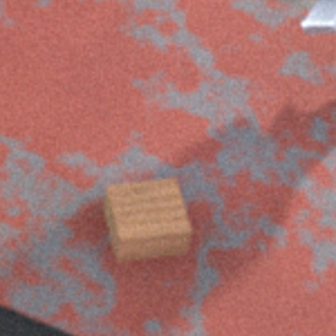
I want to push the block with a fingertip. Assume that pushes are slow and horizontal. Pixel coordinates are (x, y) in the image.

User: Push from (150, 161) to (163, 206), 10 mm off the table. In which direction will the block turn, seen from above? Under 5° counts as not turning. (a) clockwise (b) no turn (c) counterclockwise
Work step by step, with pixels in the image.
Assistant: In the image, it goes mostly down.
The center of mass is at (146, 219).
The push's line passes right of the center of mass.
Pushing down, right of the center of mass, turns it clockwise.
Answer: a
